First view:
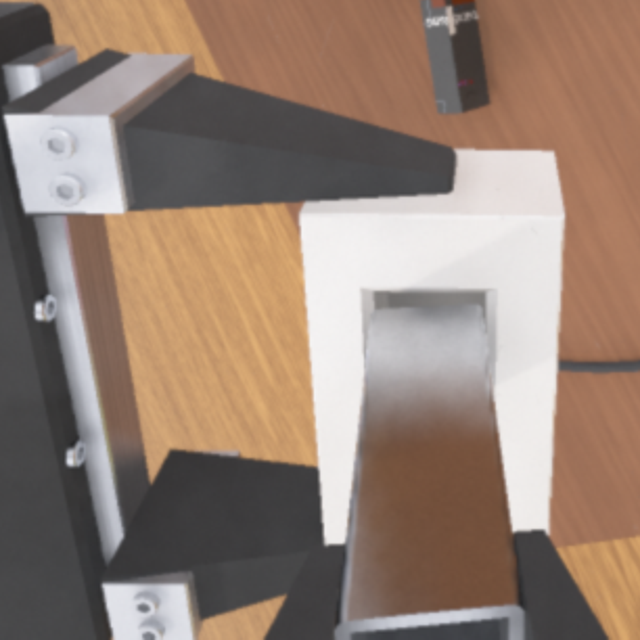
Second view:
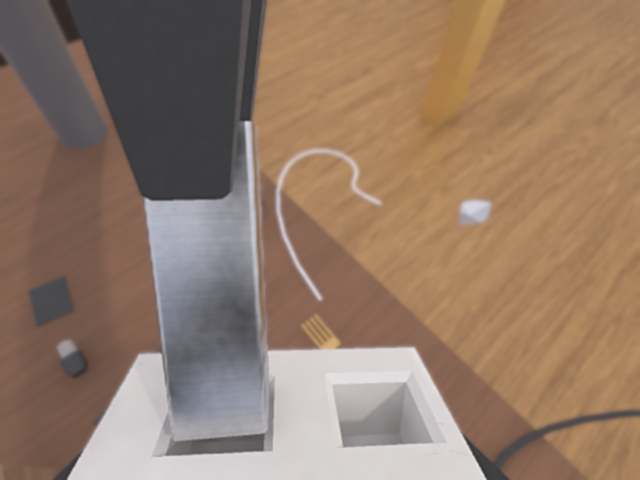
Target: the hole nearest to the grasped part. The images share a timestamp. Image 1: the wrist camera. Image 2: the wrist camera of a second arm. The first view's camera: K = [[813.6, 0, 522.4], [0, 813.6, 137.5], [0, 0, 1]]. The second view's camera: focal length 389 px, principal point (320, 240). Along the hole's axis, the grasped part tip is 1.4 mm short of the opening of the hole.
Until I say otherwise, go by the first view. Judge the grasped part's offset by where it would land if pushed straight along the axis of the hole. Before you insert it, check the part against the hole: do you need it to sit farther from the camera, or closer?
Closer

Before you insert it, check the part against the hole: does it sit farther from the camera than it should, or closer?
Farther

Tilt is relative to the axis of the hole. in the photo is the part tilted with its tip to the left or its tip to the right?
left

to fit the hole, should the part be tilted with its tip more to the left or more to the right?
right

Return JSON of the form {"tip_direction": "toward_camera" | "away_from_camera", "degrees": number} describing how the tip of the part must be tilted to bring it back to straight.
{"tip_direction": "toward_camera", "degrees": 3}

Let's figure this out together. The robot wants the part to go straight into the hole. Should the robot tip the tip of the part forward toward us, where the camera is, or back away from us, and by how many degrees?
Forward toward us, 3 degrees.

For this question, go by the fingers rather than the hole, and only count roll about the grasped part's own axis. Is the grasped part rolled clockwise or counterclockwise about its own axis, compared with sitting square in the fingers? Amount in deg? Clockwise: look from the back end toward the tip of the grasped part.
1° counterclockwise
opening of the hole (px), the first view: (429, 345)
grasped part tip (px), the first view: (428, 354)
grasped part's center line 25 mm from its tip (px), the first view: (429, 447)
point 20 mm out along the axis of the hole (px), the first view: (419, 419)
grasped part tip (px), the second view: (225, 406)
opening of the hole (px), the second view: (221, 410)
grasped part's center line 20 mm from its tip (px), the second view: (219, 327)
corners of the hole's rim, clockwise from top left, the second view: (186, 382), (267, 380), (263, 443), (164, 448)
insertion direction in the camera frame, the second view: [-0.04, 0.95, 0.32]
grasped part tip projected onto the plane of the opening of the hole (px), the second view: (225, 410)
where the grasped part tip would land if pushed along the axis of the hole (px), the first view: (428, 350)
